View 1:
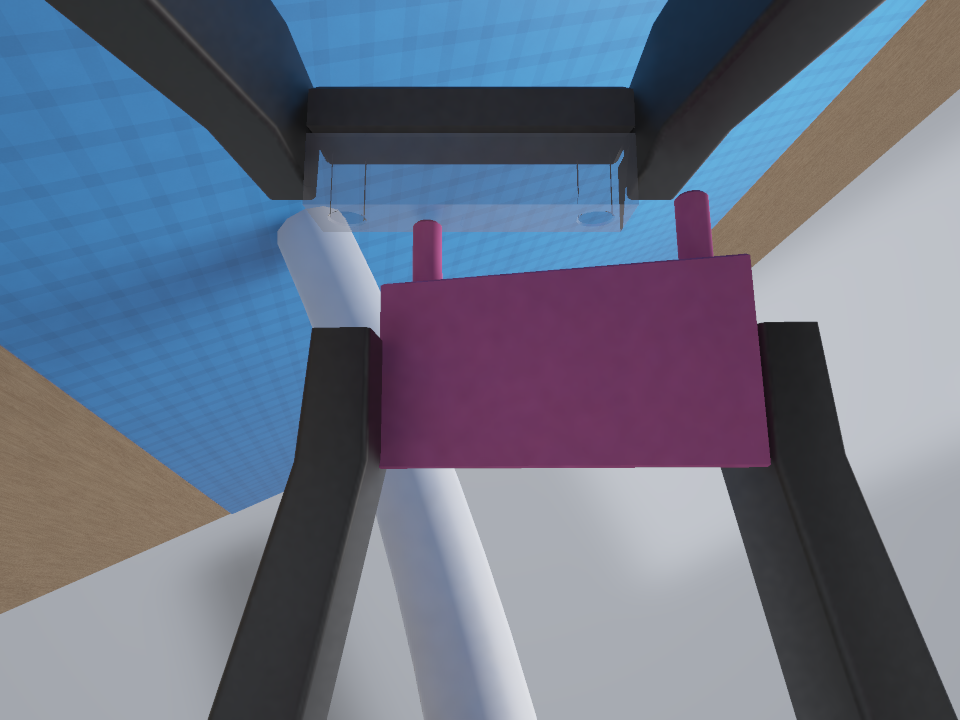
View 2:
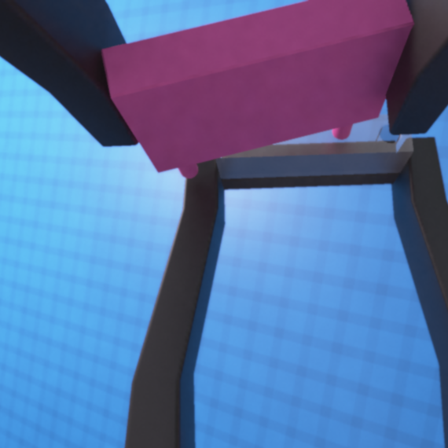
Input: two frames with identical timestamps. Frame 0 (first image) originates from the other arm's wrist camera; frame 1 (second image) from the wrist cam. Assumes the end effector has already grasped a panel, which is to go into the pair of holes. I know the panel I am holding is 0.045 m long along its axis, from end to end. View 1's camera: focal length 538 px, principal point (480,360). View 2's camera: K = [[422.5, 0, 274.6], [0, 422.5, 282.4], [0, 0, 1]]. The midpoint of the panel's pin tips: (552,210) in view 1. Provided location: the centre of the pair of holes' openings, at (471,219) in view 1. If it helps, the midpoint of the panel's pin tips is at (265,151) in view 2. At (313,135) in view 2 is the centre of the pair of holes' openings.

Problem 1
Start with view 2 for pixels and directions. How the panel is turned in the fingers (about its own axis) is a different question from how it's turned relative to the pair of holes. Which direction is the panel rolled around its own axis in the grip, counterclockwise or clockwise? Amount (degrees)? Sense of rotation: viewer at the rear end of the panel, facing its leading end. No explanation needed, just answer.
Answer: 13 degrees counterclockwise
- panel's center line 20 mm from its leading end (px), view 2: (263,112)
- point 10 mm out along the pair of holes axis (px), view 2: (316,116)
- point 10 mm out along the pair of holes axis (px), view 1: (471,270)
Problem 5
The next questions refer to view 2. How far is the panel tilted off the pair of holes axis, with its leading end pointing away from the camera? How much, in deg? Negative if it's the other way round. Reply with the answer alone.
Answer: 1
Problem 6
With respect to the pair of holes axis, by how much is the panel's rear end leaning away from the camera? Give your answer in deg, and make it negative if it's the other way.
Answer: -1
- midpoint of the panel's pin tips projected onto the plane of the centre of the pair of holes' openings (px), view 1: (552,207)
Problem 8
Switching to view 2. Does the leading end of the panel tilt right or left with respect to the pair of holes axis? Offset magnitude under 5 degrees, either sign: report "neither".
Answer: neither
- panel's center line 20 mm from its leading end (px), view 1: (556,318)
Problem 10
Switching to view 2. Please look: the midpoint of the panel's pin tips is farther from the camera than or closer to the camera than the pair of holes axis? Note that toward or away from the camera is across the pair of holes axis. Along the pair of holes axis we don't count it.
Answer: closer
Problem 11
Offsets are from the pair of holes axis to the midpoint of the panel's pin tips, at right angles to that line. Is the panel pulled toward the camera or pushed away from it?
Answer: pulled
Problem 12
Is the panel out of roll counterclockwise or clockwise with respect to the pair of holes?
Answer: counterclockwise
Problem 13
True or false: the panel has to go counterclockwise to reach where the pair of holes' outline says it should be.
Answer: False.
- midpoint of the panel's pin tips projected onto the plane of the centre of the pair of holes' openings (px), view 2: (265,152)
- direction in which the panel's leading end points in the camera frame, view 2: [0.01, 0.20, 0.98]
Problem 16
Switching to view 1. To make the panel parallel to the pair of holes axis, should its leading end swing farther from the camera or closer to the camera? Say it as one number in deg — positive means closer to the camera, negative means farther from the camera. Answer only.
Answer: 1
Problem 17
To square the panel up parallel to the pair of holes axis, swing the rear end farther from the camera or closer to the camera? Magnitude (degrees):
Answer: 1 degree farther
